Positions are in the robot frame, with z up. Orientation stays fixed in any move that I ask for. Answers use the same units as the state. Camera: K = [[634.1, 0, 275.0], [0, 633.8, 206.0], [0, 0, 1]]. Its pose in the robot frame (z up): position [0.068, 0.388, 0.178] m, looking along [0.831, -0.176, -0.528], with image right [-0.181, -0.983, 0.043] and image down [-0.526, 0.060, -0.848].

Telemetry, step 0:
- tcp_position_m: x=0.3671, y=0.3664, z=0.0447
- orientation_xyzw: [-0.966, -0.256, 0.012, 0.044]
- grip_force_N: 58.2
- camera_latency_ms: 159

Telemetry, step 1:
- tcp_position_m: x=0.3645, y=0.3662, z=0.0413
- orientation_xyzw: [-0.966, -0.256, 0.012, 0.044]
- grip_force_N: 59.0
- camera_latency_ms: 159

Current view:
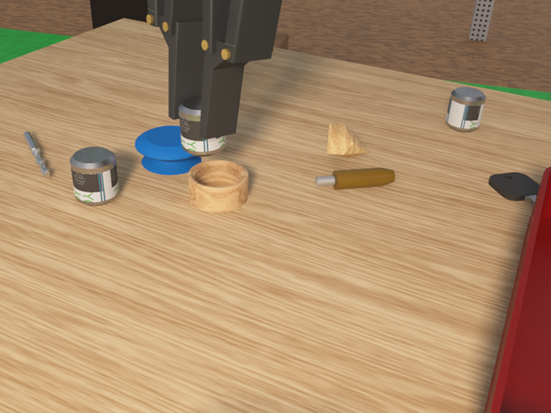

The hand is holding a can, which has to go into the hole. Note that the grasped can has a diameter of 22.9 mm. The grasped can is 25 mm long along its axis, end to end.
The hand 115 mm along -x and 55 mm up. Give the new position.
x=0.2495, y=0.3662, z=0.0963

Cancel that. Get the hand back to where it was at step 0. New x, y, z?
x=0.3671, y=0.3664, z=0.0447
